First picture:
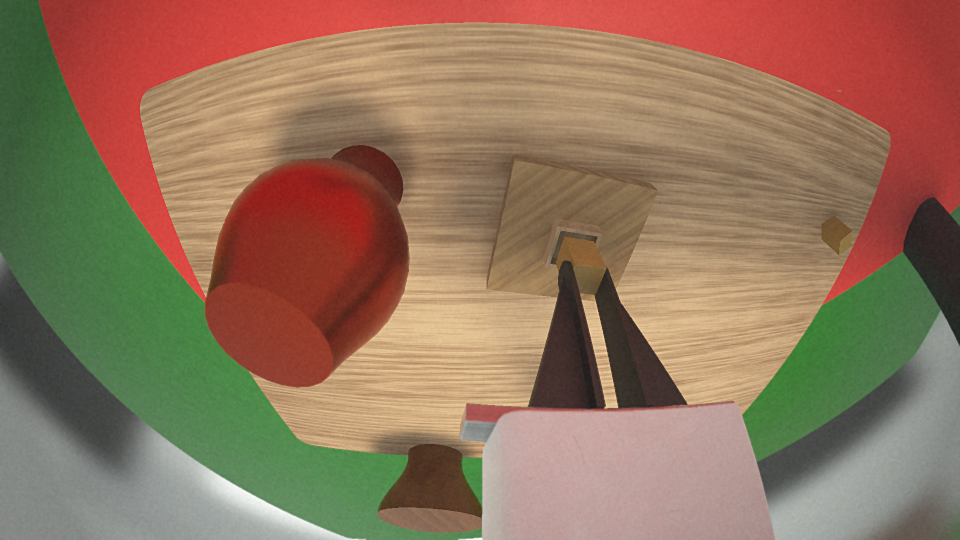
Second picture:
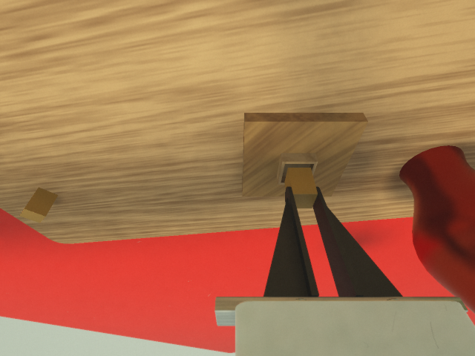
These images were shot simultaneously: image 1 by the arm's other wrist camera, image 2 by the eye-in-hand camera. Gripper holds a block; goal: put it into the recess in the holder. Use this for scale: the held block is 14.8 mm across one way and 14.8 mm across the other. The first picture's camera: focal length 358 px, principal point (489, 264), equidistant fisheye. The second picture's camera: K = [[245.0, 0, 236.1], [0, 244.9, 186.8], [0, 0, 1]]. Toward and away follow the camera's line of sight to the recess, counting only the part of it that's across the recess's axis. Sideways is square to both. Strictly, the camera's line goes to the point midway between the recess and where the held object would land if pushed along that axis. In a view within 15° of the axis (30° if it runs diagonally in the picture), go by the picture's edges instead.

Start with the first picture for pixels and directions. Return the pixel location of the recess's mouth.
(573, 250)
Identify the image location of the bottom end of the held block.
(574, 252)
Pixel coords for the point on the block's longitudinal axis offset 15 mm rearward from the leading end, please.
(581, 270)
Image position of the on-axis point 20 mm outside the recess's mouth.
(583, 275)
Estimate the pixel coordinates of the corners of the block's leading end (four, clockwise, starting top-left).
(564, 236), (593, 241), (584, 266), (555, 262)
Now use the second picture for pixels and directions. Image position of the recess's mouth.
(296, 173)
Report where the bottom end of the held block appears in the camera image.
(297, 175)
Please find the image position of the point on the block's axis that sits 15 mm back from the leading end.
(300, 192)
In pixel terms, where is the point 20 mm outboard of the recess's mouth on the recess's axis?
(301, 197)
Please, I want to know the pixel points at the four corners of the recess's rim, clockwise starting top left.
(284, 163), (314, 163), (307, 182), (280, 182)
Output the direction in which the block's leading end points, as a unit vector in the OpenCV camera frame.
[0.00, -0.77, 0.63]
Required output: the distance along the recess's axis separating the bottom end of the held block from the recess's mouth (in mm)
1.4
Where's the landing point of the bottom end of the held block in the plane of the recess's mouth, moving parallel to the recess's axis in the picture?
(296, 173)
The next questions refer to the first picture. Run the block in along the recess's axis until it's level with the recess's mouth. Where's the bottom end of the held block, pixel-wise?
(573, 250)
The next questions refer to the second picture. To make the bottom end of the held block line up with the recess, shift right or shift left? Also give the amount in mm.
0.0 mm
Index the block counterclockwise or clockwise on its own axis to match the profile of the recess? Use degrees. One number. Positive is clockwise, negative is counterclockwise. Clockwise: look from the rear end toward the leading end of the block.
0
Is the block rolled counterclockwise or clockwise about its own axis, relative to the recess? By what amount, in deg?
0°
